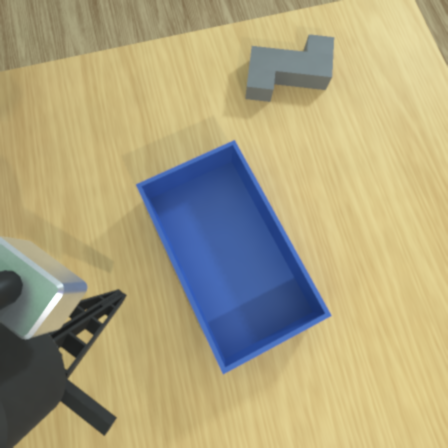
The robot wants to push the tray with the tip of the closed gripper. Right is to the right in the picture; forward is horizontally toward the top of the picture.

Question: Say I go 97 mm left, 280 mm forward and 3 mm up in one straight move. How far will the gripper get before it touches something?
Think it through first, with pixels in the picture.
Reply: Path of the gripper's tip: (120, 296) to (47, 22)
Height above the table: 33 mm to 36 mm
Nothing is in the way.
Answer: All the way
